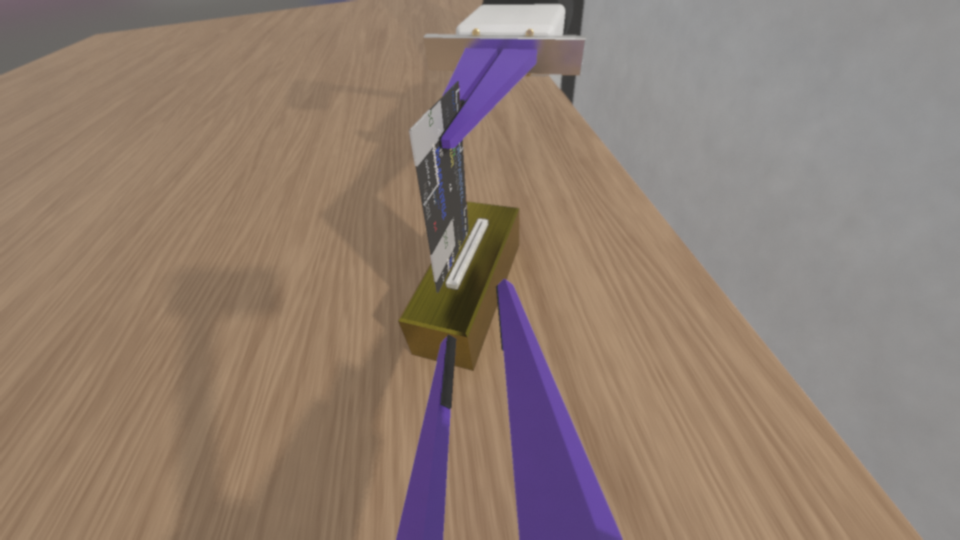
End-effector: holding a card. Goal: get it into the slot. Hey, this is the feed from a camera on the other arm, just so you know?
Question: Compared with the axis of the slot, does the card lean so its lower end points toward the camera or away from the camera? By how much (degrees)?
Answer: toward, 1°
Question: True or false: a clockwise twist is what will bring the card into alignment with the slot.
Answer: True
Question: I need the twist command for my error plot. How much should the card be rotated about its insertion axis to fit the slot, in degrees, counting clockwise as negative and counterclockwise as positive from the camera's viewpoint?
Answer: -2°
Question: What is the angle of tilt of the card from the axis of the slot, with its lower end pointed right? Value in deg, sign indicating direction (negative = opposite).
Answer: -3
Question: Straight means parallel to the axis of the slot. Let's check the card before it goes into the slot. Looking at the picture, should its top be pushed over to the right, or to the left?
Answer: Left
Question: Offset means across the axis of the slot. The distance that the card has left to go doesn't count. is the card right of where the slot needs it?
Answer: no
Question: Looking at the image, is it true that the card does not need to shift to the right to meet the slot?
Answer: No
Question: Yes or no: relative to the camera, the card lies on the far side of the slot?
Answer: No
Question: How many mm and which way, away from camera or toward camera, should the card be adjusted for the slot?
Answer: 13.6 mm away from the camera.
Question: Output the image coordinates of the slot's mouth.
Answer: (468, 248)
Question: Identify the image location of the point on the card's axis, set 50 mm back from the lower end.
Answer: (445, 181)
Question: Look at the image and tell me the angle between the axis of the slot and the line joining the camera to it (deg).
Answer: 48°
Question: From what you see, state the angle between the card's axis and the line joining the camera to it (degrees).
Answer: 48°
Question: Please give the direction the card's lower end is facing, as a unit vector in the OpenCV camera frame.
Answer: [0.04, 0.70, 0.71]
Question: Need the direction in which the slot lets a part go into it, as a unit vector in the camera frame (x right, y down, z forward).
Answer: [0.08, 0.68, 0.73]
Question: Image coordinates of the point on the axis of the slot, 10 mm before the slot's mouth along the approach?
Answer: (466, 236)
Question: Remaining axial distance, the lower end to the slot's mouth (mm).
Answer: 5.8 mm
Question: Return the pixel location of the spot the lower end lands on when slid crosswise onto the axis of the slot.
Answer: (467, 241)
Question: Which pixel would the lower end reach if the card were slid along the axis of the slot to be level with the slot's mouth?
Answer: (455, 266)
